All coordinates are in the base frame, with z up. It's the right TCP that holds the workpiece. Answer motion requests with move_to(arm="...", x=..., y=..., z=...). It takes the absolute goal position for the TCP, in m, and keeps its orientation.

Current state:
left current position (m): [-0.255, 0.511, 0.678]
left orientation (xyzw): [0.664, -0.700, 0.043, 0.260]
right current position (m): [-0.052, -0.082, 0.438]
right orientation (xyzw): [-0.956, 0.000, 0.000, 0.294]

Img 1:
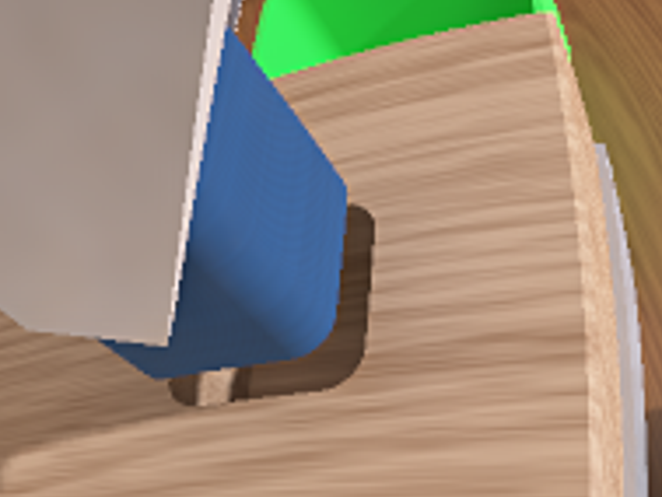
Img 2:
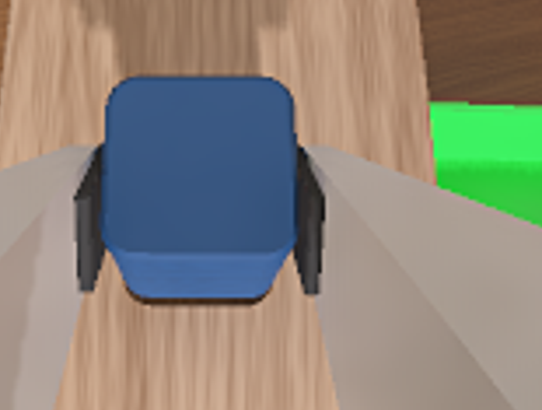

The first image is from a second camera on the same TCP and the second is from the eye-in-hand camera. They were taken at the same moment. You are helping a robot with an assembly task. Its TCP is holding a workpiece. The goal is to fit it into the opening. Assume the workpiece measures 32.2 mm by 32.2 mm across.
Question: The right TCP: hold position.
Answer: move_to(arm="right", x=-0.052, y=-0.082, z=0.438)
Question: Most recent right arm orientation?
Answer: [-0.956, 0.000, 0.000, 0.294]
